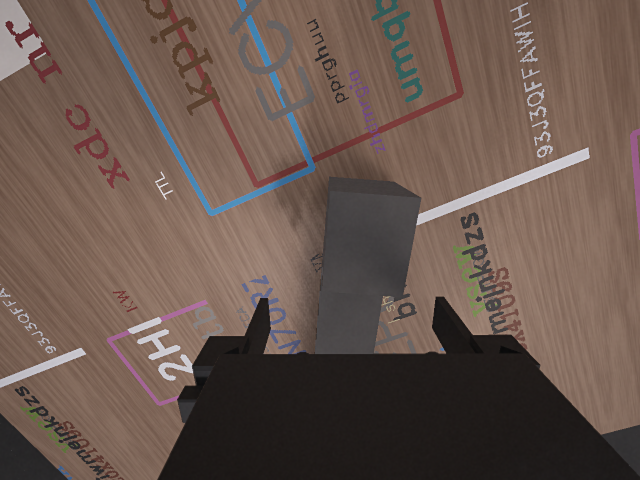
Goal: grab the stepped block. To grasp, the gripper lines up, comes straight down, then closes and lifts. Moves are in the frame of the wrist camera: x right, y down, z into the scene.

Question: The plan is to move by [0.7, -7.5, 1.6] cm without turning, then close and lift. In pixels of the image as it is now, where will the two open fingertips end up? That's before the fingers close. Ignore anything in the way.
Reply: [289, 156] and [435, 152]

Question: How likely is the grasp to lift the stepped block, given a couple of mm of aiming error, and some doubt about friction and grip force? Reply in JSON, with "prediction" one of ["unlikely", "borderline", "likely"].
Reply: {"prediction": "unlikely"}

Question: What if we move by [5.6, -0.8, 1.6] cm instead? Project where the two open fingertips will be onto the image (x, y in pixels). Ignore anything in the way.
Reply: [386, 289] and [533, 288]

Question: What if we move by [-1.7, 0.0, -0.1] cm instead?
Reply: [231, 313] and [396, 312]
